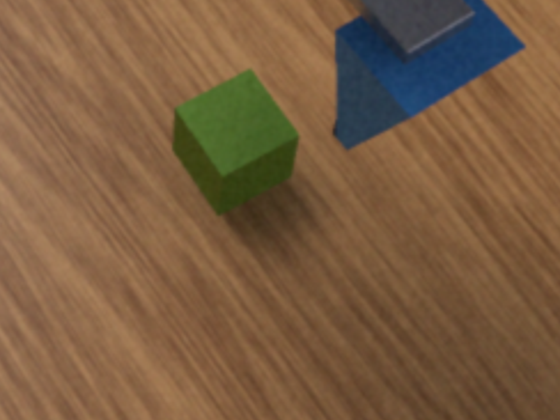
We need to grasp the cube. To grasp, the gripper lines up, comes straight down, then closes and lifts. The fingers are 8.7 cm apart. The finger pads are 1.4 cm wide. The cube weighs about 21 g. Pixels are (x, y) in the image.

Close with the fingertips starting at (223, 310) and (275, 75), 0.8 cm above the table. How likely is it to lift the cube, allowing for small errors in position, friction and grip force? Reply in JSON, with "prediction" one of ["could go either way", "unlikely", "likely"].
{"prediction": "could go either way"}
